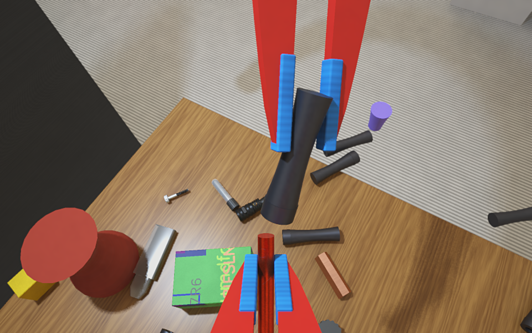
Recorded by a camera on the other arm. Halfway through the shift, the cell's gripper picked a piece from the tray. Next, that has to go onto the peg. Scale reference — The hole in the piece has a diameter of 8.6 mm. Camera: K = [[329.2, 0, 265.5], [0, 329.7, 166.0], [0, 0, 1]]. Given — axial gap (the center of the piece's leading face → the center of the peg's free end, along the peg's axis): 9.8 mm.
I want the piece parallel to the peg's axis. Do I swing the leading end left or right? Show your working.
Leading end at [276, 216]
50 mm back along its center line: [307, 117]
If it were straight, that would be at [277, 112]
The difference has a component of 28.6 px right
At about 2.19 px/mm, that's 28.6 / 2.19 = 13.1 mm
Its tail end leans asin(13.1 / 50) = 15° that way, so its leading end points left
=> right
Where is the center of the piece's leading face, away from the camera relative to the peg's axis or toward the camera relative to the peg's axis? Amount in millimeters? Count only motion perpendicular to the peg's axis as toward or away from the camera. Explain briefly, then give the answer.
Leading end at [276, 216], peg at [266, 235]
Gap along the axis ≈ 9.8 mm
Pushed straight on, it lands at [276, 235]
Its miss has a component of 0.1 px toward the camera
Scale that way ≈ 0.62 px/mm
Offset = 0.1 / 0.62 = 0.2 mm
=> toward, 0.2 mm
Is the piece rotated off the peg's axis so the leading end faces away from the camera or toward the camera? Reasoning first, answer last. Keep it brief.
If it were straight, the piece would be seen about 76° from end-on
It's seen about 63° from end-on
Its tail end leans 76 - 63 = 13° toward the camera, so its leading end points away from the camera
=> away
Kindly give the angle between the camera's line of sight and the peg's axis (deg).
73°
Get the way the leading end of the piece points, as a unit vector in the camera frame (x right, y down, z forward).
[-0.26, 0.91, 0.33]
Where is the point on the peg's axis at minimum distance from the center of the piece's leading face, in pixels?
[266, 215]
